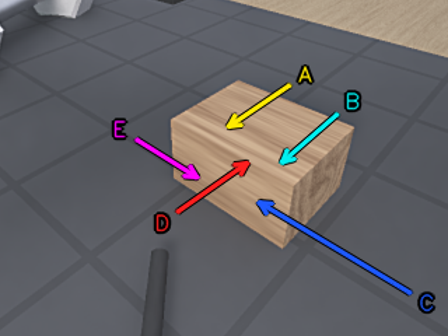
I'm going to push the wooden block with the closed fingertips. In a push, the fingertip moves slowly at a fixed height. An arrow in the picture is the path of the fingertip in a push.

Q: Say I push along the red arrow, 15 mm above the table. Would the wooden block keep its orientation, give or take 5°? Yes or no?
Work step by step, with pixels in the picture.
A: The push goes from (178, 211) to (247, 163).
In the picture, it goes mostly right.
The center of mass is at (257, 154).
The push's line passes through the center of mass.
Pushing right, through the center of mass, slides it with almost no turn.
Answer: Yes
